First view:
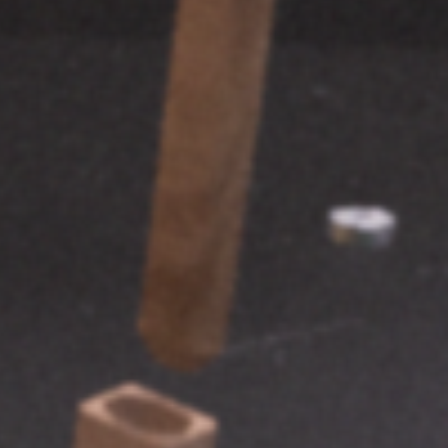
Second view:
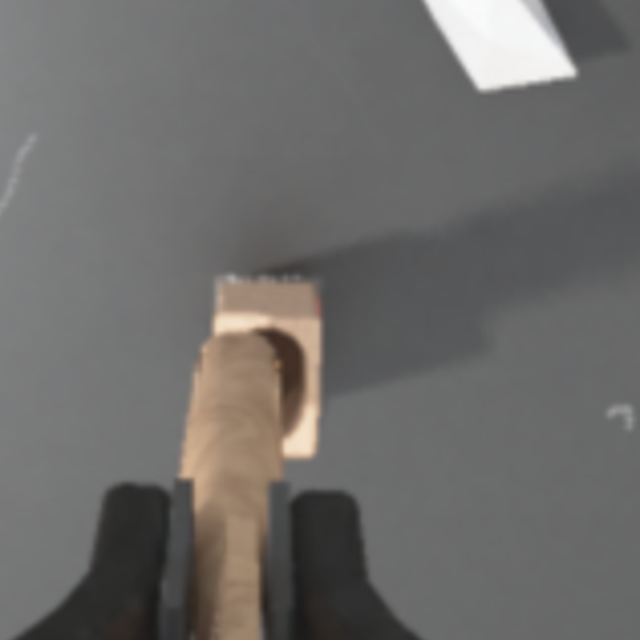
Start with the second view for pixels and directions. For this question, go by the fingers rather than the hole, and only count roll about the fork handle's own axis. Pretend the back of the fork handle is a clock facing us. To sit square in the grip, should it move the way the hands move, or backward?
It should move backward, 5°.

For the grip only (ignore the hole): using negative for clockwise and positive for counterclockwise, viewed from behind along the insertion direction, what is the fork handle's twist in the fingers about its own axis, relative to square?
-5°

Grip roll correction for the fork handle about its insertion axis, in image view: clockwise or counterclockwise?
counterclockwise

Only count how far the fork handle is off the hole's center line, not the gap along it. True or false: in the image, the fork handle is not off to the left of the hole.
False

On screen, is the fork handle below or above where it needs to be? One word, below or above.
above

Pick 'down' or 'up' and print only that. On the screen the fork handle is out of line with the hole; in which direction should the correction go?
down

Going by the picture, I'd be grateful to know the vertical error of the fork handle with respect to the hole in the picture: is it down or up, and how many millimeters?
Up, 1.8 mm

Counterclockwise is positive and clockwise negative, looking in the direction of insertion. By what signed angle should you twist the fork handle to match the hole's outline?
+5°

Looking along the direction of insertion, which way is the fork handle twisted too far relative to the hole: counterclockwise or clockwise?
clockwise
